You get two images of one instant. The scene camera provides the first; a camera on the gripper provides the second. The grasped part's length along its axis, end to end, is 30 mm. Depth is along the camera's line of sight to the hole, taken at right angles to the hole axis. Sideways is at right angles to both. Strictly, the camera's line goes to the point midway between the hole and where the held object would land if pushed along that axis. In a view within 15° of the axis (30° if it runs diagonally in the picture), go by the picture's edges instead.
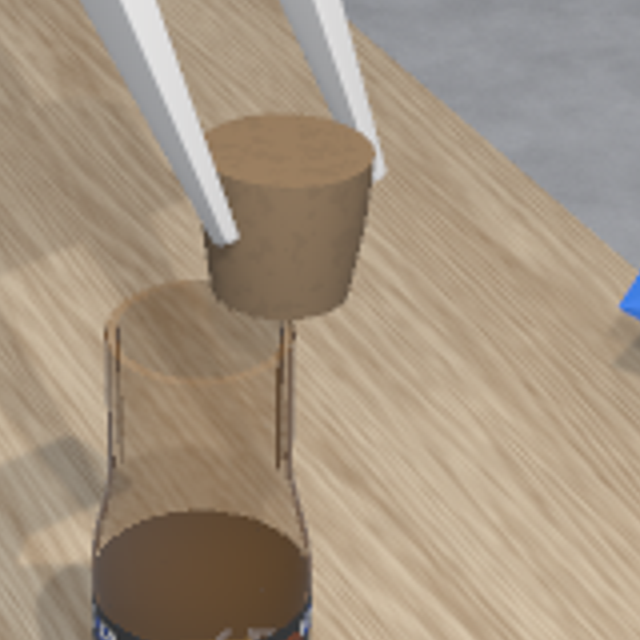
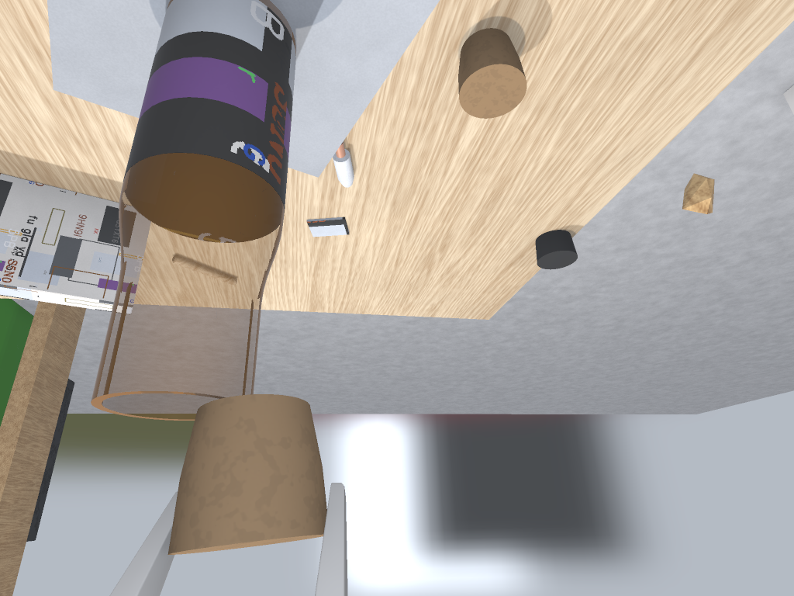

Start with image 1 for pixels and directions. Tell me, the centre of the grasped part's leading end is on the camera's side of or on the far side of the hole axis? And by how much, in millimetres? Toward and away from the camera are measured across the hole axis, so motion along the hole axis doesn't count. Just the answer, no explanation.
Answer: Far side, 13.1 mm

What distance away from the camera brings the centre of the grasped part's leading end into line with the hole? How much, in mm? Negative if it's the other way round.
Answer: -13.1

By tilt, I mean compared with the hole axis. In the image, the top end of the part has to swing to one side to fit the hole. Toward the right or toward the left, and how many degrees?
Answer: Toward the left, 2°

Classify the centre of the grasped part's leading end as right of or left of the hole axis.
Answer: Right

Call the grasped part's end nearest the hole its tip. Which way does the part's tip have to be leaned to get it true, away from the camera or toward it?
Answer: Away

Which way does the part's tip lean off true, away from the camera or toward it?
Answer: Toward

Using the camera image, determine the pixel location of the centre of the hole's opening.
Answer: (199, 330)

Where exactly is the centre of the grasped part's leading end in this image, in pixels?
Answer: (279, 287)

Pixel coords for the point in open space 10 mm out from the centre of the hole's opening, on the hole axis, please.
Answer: (199, 288)

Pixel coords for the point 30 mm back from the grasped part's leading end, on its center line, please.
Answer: (286, 150)

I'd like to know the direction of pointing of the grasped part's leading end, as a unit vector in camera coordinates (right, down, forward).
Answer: [0.02, 0.87, 0.50]

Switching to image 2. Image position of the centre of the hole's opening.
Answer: (176, 407)

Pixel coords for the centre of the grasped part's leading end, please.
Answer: (255, 410)

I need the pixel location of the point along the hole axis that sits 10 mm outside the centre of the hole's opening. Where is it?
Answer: (169, 448)

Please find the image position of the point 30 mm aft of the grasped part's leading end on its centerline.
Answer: (252, 543)

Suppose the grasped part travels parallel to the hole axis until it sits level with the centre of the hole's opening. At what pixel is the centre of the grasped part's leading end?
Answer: (256, 404)

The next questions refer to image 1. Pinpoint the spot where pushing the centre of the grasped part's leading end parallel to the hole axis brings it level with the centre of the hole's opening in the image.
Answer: (279, 294)

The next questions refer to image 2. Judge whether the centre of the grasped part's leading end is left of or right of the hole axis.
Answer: Right

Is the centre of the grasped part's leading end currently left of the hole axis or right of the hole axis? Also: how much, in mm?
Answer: Right, 18.9 mm

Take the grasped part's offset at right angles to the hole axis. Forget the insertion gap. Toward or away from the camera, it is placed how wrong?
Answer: Too much toward the camera

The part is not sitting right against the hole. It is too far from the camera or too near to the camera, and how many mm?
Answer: Too near to the camera, by 7.9 mm.

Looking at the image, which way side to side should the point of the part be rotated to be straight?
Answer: Right

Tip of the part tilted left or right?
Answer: Left
